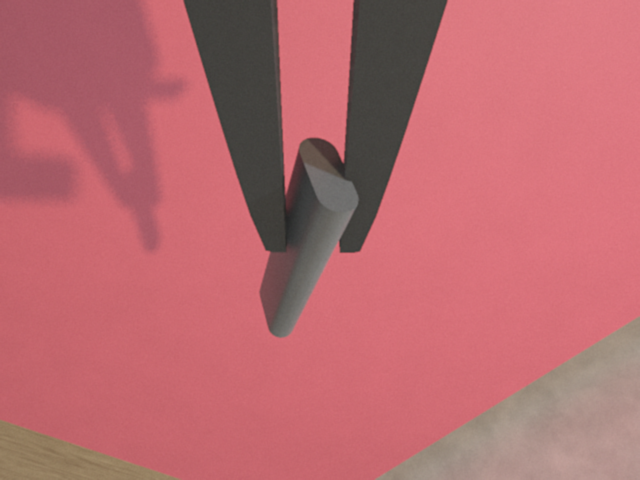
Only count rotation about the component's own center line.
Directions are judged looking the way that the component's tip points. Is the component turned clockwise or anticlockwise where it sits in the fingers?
anticlockwise

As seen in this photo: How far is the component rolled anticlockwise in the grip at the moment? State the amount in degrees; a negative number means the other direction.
+18.1

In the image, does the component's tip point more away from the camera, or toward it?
away
